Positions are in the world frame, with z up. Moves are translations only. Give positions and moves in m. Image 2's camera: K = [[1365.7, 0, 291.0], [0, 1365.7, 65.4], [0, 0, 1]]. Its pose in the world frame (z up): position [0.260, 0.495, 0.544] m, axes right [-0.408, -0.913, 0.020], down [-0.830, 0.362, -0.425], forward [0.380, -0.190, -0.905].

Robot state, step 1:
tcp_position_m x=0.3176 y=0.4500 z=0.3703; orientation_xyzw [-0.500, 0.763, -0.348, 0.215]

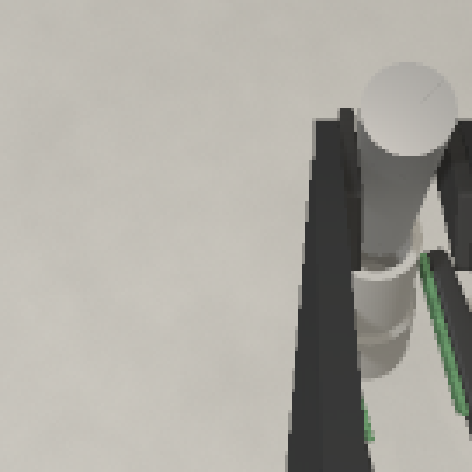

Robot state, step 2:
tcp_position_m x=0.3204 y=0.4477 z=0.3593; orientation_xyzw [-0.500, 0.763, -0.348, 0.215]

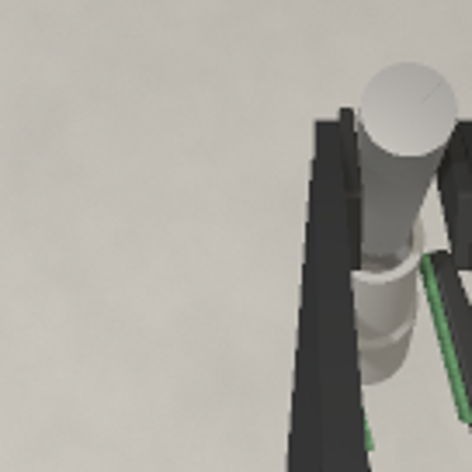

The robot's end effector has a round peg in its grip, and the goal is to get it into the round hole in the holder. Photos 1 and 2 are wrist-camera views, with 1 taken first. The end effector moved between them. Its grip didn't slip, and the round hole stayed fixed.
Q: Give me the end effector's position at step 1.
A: x=0.3176 y=0.4500 z=0.3703
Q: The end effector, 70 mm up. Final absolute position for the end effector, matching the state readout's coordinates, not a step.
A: x=0.3204 y=0.4477 z=0.4293
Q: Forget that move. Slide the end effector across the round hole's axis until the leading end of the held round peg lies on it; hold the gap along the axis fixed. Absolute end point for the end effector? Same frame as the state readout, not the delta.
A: x=0.3224 y=0.4468 z=0.3591
